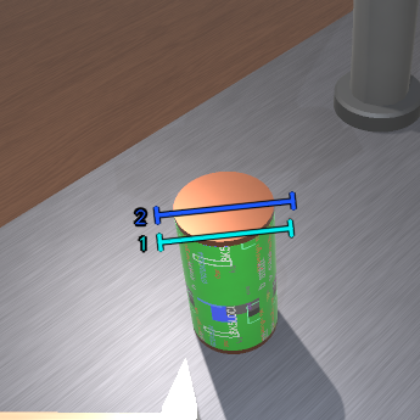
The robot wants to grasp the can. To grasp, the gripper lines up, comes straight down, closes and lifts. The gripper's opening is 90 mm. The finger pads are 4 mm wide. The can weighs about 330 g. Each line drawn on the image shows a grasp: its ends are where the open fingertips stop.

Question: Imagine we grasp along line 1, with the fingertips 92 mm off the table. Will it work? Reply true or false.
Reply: true
